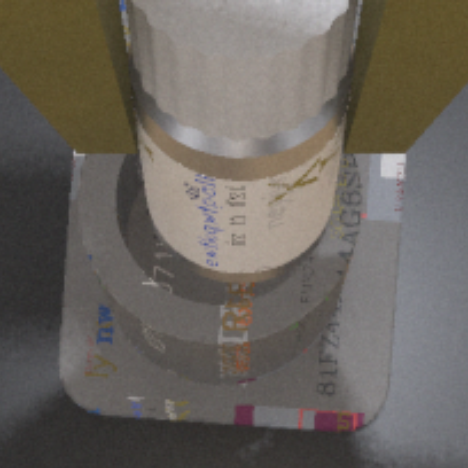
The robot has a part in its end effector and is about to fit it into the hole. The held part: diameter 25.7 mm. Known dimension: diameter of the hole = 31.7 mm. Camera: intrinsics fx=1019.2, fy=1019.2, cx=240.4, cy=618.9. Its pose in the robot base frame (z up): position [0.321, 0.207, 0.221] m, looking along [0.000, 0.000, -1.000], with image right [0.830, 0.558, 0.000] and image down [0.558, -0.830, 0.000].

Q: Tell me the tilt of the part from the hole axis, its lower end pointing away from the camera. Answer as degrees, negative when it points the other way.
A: -11.3

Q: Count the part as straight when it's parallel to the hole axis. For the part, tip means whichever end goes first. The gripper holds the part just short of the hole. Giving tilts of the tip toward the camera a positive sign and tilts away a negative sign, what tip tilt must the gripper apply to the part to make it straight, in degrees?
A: -11.3°

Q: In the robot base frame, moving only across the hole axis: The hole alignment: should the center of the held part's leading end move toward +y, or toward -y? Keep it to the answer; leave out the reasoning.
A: +y

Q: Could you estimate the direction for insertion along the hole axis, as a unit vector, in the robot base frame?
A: [0.00, 0.00, -1.00]

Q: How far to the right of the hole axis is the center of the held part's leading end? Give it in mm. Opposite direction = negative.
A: 3.0

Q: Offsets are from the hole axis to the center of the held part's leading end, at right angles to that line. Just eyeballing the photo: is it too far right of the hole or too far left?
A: It's too far right.

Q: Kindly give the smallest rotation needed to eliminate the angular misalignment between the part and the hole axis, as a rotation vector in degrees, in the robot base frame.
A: [10, 6, 0]

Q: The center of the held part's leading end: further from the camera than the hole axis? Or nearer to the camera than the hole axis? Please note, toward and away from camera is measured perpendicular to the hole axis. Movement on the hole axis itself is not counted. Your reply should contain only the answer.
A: Nearer

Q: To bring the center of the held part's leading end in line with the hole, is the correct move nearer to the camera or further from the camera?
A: Further
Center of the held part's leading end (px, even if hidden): x=240, y=207
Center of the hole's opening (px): x=219, y=200
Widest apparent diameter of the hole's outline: 208 px
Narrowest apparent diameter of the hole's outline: 206 px
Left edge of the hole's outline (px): x=115, y=203
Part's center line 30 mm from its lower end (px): x=241, y=48
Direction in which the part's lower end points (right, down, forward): [0.00, 0.20, 0.98]

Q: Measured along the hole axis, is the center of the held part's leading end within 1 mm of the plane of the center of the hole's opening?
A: No
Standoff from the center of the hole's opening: 11.7 mm
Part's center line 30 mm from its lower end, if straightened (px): x=240, y=98
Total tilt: 11.4 degrees
